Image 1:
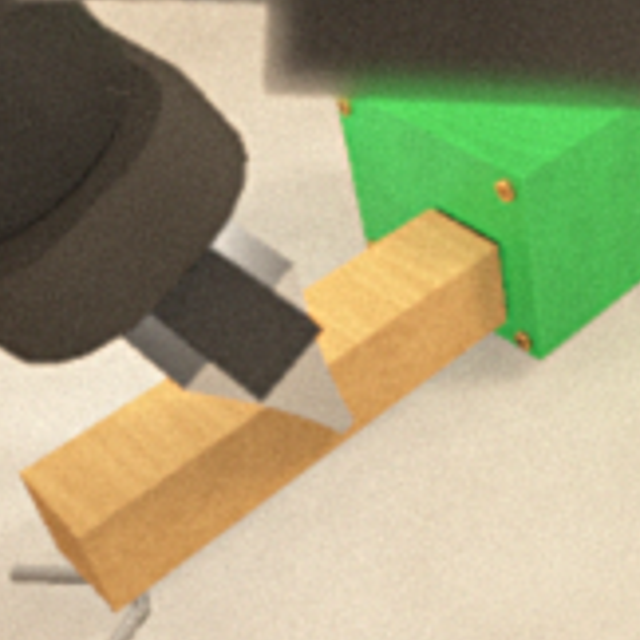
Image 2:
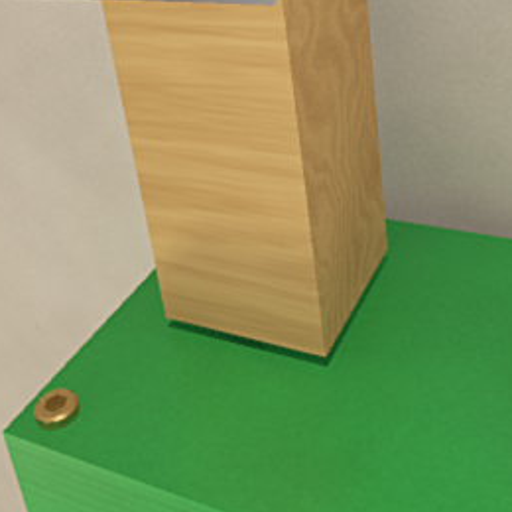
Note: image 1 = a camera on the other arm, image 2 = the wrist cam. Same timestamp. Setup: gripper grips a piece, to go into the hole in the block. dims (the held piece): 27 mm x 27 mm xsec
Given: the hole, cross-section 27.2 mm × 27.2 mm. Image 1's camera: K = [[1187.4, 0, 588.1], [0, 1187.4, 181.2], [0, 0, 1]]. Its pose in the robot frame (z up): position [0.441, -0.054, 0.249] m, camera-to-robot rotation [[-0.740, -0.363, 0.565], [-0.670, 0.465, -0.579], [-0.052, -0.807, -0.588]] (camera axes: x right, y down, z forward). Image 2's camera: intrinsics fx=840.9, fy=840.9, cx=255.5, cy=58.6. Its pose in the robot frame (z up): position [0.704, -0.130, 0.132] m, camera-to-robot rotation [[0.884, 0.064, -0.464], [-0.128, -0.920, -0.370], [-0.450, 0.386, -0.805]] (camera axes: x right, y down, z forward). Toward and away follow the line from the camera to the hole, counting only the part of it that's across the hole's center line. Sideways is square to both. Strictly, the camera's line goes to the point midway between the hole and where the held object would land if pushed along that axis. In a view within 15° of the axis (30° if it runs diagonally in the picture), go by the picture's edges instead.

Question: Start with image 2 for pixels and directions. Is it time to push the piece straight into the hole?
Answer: Yes. It's lined up and straight, so slide it straight in.

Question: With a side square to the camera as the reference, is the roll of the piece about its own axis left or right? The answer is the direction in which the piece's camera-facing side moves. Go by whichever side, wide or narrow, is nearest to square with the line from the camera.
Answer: left

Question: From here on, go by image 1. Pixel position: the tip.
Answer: [468, 264]

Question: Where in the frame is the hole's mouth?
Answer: [473, 262]

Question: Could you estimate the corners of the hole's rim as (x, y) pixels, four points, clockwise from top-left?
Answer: [434, 205], [502, 243], [511, 318], [446, 278]

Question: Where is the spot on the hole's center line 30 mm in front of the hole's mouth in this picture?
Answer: [391, 318]

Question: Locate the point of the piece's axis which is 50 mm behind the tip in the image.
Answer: [327, 363]

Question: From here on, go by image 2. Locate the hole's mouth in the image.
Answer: [282, 290]

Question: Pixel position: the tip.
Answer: [280, 281]

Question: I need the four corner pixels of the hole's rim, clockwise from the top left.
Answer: [246, 230], [389, 256], [327, 366], [167, 326]

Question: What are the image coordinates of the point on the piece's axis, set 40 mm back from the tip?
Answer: [248, 53]

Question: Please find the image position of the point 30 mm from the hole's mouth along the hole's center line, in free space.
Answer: [258, 125]

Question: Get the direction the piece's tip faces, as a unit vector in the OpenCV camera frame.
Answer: [0.13, 0.92, 0.37]

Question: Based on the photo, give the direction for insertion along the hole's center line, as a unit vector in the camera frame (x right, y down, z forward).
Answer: [0.13, 0.92, 0.37]

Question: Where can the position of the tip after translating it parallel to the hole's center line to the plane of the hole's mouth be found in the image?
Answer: [281, 290]

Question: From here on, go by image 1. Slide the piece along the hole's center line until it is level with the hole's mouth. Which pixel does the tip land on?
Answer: [473, 261]

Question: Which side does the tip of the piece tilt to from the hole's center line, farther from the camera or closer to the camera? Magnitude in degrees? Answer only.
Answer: closer, 0.1°

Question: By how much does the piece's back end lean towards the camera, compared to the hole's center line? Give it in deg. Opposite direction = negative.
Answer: -0.1
